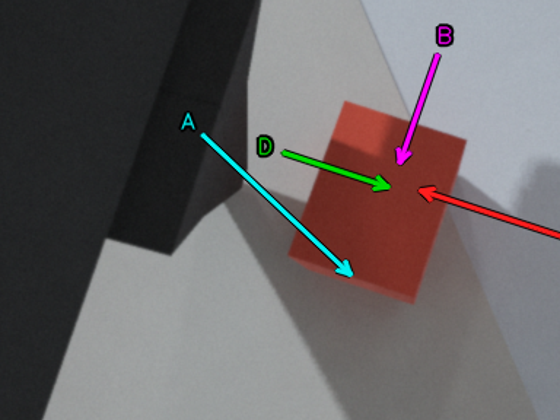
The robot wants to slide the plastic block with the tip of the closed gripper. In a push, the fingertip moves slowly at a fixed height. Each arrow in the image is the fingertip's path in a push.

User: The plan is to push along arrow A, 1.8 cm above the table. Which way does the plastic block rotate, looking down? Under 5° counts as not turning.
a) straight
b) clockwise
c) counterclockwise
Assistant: c
